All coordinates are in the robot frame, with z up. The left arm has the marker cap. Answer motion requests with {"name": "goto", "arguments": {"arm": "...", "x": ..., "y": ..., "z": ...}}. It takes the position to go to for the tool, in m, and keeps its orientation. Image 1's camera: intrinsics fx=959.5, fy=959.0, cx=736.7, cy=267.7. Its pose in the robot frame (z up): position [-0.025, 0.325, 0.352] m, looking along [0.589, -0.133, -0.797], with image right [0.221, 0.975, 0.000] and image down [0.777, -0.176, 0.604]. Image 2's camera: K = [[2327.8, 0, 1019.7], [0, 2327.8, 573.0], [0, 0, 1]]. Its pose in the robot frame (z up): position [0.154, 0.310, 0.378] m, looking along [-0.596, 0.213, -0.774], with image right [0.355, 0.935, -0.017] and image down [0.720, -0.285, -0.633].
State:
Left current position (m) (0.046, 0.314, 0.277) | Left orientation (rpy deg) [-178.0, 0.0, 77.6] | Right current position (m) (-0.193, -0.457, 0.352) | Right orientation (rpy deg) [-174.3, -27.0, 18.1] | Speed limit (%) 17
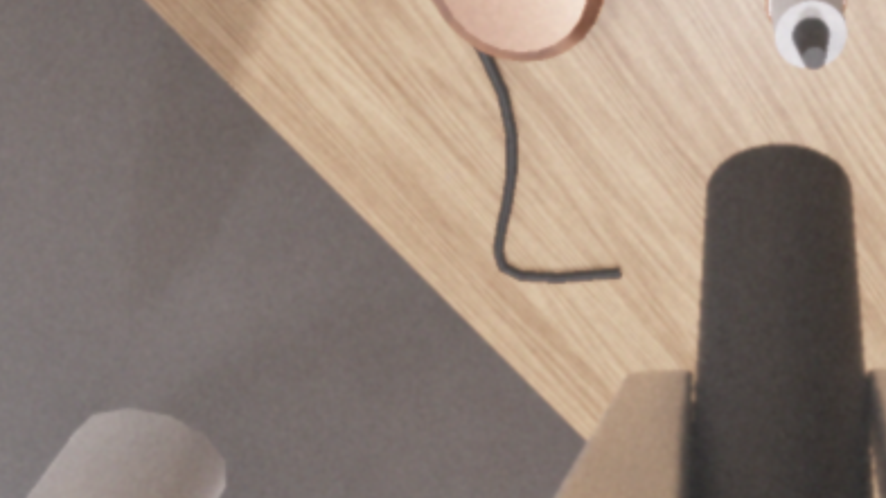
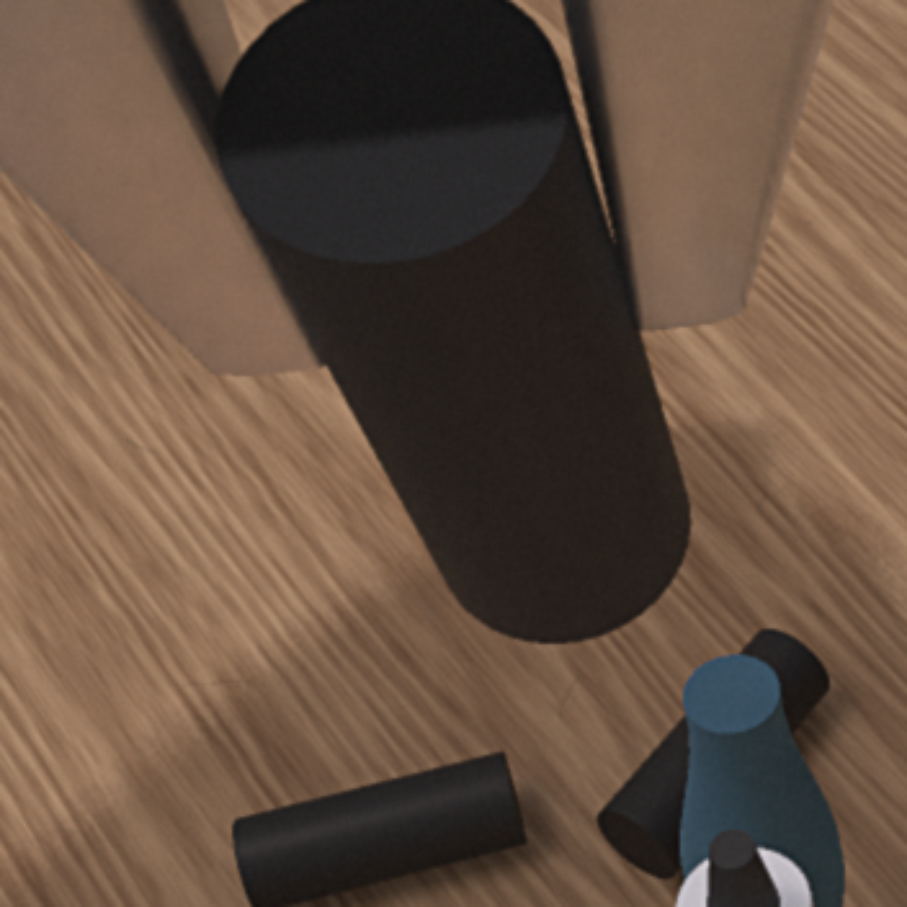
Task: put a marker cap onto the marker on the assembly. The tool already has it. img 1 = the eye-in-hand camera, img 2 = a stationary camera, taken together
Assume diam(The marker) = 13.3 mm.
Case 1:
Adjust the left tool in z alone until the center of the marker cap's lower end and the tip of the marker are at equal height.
{"name": "goto", "arguments": {"arm": "left", "x": 0.046, "y": 0.314, "z": 0.235}}

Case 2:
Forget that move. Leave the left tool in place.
{"name": "goto", "arguments": {"arm": "left", "x": 0.046, "y": 0.314, "z": 0.277}}

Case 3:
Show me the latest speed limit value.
17%
